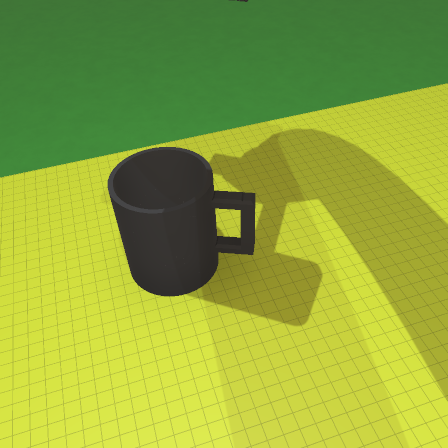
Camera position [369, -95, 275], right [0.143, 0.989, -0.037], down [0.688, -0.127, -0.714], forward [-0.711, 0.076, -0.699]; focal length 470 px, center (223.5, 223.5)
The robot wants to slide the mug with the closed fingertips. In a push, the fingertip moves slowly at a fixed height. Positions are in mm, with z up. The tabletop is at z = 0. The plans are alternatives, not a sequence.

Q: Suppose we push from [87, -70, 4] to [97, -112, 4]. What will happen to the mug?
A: It slides, and turns counterclockwise by about 45° (seen from above).

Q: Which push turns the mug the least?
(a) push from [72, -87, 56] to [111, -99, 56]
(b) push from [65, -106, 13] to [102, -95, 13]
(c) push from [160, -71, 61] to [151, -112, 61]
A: (a)
